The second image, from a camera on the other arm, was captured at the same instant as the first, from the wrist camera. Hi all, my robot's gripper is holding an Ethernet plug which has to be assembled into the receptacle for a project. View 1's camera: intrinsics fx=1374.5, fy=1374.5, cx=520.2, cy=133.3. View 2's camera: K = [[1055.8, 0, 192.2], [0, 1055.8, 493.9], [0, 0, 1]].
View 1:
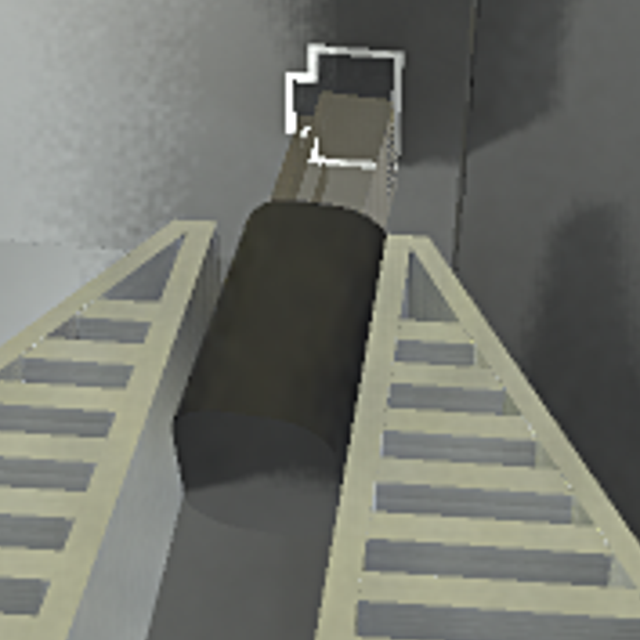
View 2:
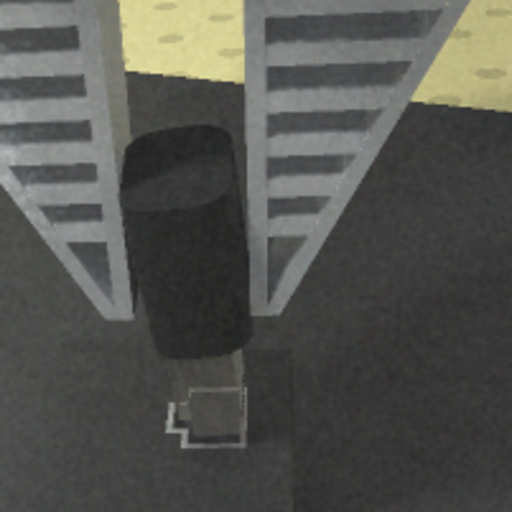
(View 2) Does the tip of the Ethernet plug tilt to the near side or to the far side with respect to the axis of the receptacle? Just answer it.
far side

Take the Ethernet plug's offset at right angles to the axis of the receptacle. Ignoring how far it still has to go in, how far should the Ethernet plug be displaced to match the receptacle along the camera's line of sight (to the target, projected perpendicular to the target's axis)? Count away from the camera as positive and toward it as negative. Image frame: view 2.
+1.5 mm

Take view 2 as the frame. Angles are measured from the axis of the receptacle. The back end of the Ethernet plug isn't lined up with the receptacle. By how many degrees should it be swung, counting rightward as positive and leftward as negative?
+5.8°

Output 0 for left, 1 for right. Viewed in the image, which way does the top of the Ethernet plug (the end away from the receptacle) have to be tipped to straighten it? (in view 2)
1

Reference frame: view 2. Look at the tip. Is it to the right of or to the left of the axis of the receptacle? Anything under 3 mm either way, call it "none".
none

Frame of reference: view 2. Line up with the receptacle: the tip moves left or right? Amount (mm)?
0.8 mm left
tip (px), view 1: (360, 140)
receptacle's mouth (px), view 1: (354, 109)
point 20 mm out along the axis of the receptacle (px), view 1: (324, 249)
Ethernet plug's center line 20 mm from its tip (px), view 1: (308, 308)
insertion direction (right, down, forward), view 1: [0.03, -0.59, 0.81]
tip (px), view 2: (220, 405)
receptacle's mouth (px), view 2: (215, 416)
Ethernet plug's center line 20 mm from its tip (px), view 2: (198, 284)
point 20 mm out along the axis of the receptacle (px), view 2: (208, 286)
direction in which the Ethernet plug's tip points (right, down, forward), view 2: [0.15, 0.65, 0.74]
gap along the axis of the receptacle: 2.9 mm
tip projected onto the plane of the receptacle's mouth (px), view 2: (221, 422)
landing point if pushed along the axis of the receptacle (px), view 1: (364, 122)

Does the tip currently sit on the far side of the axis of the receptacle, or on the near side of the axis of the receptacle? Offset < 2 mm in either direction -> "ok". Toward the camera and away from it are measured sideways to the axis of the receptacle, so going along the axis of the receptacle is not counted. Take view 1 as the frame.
ok

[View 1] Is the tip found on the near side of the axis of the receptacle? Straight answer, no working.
no
